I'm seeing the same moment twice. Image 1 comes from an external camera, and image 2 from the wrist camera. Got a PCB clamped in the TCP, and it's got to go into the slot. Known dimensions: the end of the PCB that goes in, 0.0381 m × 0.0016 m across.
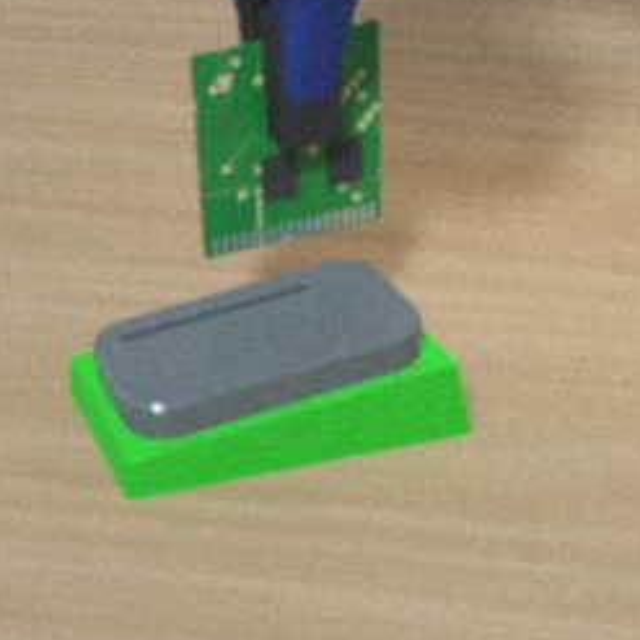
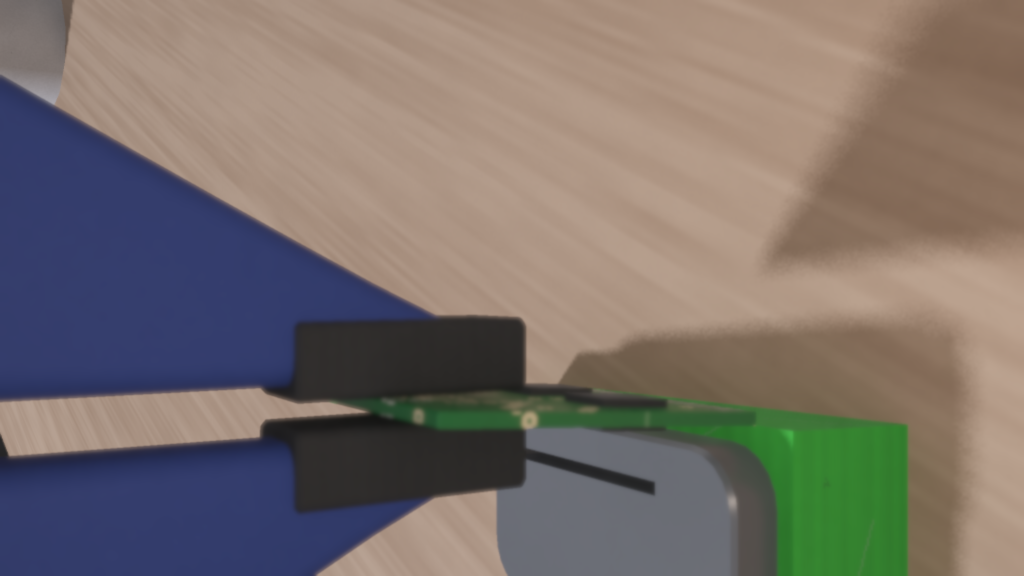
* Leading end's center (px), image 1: (293, 237)
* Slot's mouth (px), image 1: (215, 312)
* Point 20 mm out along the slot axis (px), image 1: (207, 223)
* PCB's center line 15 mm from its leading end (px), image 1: (290, 169)
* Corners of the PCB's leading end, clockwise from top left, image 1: (203, 256), (377, 215), (381, 218), (206, 259)
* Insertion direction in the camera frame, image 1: [0.11, 0.86, 0.50]
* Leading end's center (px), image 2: (648, 402)
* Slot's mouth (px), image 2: (575, 467)
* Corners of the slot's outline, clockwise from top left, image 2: (511, 444), (655, 481), (655, 495), (511, 455)
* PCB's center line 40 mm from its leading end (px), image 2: (372, 400)
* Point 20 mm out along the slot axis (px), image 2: (460, 480)
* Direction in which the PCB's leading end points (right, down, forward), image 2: [0.83, 0.07, 0.55]
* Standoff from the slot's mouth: 3.6 mm
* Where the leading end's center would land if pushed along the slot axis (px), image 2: (669, 401)
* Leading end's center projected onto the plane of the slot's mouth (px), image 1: (294, 252)

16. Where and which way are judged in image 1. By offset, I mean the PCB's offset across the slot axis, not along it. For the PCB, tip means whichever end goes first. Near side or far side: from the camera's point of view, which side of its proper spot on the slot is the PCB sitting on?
Far side

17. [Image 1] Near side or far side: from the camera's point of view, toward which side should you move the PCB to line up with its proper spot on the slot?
Near side

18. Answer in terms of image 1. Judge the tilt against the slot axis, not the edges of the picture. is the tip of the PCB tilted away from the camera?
no

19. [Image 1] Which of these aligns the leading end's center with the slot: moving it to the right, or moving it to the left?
Left
